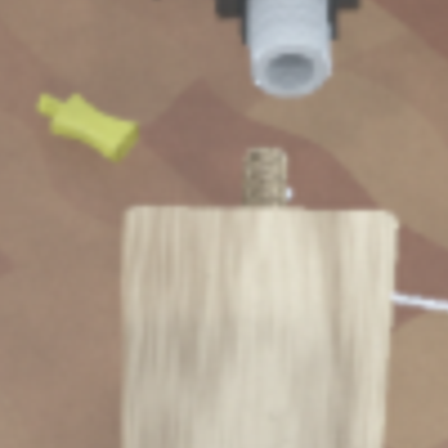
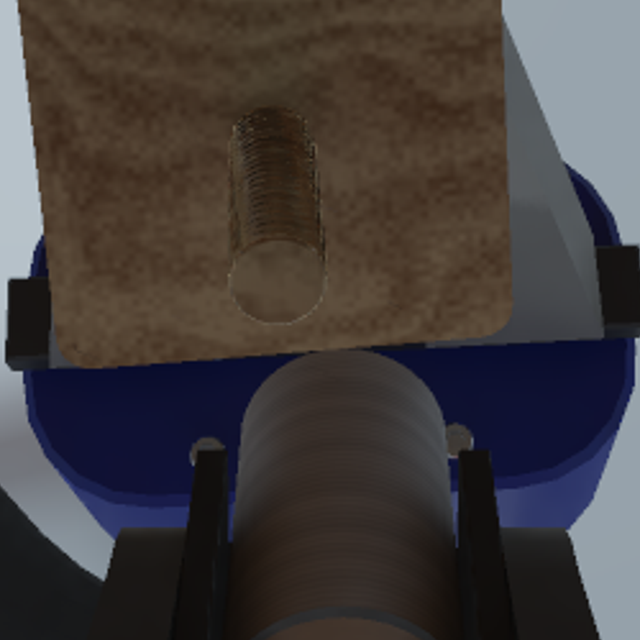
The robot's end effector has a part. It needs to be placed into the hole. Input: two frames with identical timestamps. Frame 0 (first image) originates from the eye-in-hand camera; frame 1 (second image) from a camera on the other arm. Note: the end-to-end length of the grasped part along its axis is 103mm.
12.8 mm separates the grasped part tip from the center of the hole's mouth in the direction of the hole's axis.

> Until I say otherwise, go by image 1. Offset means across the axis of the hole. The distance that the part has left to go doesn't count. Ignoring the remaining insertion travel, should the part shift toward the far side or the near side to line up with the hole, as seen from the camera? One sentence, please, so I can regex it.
It should shift toward the near side.
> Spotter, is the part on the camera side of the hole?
No
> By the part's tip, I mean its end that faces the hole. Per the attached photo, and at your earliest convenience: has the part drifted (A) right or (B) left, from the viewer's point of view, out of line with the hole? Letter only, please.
B
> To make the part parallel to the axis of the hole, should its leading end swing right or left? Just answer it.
Left
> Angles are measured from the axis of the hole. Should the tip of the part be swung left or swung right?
It should be swung left.
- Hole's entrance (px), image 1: (290, 71)
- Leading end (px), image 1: (265, 160)
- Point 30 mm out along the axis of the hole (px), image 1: (298, 256)
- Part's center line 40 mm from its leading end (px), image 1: (256, 426)
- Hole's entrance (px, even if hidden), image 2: (343, 435)
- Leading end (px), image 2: (278, 282)
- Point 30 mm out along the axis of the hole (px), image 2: (343, 191)
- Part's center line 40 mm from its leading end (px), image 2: (267, 42)
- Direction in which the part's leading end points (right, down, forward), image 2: [0.05, 0.28, -0.96]
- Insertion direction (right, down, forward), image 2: [0.00, 0.28, -0.96]
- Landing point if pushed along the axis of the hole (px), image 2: (270, 398)
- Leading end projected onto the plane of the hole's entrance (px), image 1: (263, 84)
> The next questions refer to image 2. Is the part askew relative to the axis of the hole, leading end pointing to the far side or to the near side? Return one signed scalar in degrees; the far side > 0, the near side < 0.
0
